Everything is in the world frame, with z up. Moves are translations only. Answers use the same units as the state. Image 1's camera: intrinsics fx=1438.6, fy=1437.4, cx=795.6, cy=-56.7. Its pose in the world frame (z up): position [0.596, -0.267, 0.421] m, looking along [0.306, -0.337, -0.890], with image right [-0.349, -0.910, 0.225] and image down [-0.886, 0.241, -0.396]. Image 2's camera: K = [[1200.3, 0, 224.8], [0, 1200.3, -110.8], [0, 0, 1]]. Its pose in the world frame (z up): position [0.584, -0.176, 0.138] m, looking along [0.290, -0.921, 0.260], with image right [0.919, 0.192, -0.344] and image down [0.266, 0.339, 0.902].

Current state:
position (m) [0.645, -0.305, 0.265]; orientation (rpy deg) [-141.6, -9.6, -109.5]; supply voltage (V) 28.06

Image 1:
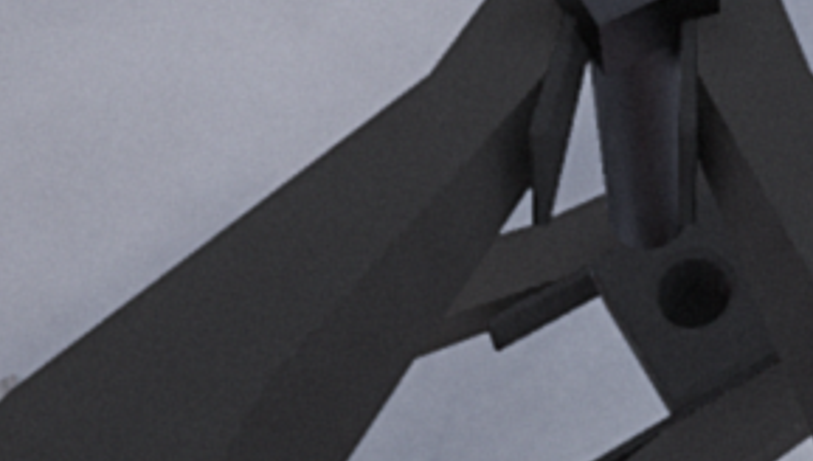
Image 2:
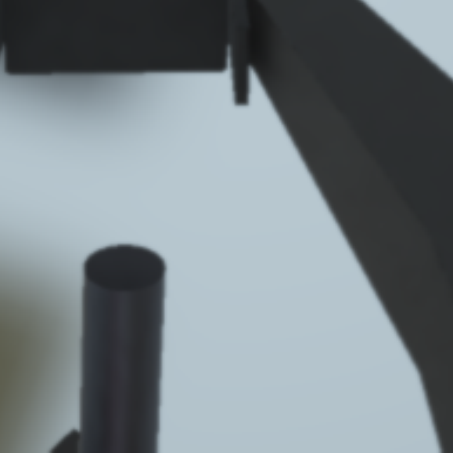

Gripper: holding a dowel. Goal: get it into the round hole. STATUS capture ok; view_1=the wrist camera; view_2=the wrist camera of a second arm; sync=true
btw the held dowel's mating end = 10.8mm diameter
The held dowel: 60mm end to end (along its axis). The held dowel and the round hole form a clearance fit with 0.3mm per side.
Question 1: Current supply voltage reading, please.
28.06 V
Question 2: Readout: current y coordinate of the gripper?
-0.305 m
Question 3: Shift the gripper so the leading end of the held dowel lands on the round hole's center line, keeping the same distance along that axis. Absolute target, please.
[0.645, -0.308, 0.265]
